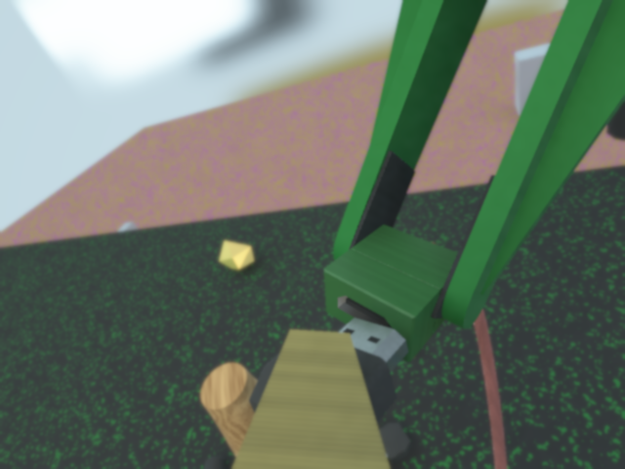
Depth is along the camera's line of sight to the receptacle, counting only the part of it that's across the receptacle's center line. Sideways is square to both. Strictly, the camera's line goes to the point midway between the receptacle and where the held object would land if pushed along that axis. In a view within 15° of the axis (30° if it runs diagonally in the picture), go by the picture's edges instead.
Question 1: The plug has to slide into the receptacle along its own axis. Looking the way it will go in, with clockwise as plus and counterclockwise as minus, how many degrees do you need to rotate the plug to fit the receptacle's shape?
+18°

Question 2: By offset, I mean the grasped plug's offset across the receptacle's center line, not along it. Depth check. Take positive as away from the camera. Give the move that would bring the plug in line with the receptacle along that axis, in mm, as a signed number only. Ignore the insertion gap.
+3.1

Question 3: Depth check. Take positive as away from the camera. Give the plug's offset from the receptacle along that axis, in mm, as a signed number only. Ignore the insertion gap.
-3.1

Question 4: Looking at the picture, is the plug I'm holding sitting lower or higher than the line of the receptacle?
lower
